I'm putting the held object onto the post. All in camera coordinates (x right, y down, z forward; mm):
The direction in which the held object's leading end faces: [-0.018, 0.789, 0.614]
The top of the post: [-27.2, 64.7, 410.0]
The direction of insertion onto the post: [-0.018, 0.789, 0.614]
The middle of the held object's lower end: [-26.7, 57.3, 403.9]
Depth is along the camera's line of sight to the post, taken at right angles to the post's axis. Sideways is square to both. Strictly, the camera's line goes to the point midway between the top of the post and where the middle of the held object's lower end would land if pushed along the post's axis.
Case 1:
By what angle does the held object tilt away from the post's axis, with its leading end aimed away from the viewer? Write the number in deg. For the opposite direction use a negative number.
0.0
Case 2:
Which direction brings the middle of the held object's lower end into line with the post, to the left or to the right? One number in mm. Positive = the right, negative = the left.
0
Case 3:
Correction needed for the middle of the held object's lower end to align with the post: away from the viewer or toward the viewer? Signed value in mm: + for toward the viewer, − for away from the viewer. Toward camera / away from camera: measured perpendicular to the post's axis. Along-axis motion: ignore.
0
